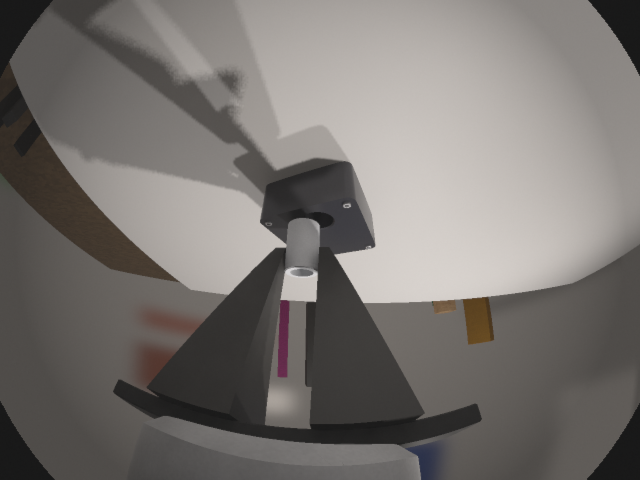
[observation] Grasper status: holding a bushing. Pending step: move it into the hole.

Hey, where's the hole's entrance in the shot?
[317, 221]
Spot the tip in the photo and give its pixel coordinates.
[303, 226]
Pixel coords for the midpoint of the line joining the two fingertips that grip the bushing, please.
[302, 251]
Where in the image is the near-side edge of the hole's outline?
[318, 212]
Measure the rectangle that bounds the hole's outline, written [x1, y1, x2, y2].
[302, 212, 333, 229]
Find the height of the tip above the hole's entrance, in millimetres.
3.6 mm
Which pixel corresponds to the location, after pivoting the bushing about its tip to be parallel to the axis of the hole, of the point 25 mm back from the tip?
[302, 266]
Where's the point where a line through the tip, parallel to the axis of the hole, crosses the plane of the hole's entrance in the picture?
[304, 221]
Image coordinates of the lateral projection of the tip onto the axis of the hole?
[317, 226]
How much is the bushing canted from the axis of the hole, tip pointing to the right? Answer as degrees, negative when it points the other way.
0
